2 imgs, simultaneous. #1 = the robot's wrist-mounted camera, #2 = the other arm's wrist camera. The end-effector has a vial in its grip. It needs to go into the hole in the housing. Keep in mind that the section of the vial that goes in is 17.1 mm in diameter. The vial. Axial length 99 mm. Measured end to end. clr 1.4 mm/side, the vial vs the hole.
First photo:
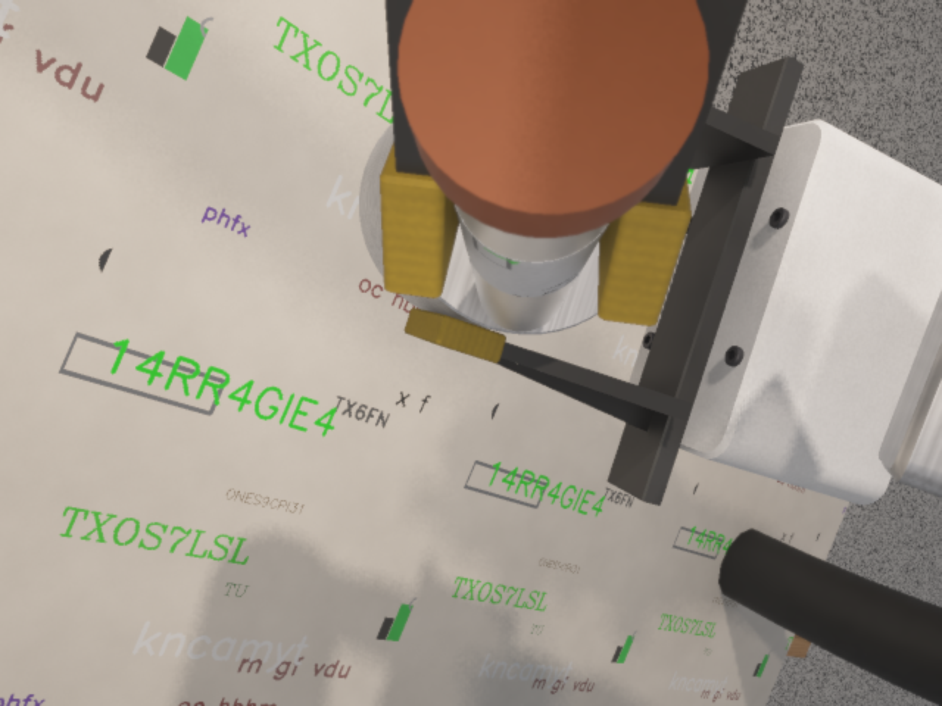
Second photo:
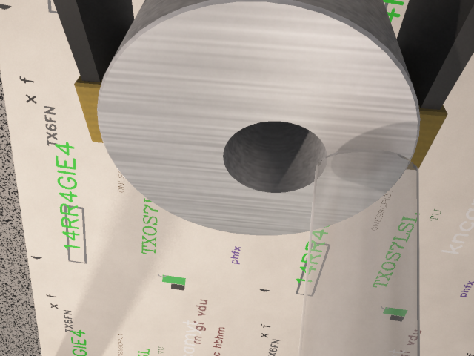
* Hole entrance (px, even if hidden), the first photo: [522, 208]
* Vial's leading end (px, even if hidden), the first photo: [521, 289]
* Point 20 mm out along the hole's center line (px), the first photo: [560, 198]
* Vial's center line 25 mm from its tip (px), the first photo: [524, 266]
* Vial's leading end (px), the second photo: [365, 167]
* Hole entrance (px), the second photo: [274, 160]
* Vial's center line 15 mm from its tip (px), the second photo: [361, 252]
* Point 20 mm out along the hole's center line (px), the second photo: [270, 253]
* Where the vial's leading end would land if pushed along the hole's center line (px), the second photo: [362, 153]
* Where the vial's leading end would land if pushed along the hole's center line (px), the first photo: [515, 289]
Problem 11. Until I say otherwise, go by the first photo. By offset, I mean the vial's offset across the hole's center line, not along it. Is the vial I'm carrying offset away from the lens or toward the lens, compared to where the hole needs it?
It's offset toward the lens.
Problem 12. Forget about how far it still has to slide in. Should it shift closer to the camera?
No
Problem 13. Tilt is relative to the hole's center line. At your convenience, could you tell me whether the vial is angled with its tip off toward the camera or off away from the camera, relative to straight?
Away
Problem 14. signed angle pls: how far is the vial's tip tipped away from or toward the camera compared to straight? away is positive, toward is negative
+18°
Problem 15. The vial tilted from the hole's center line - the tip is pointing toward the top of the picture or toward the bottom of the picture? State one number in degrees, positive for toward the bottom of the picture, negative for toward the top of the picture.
12
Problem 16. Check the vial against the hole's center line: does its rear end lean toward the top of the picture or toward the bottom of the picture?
Up
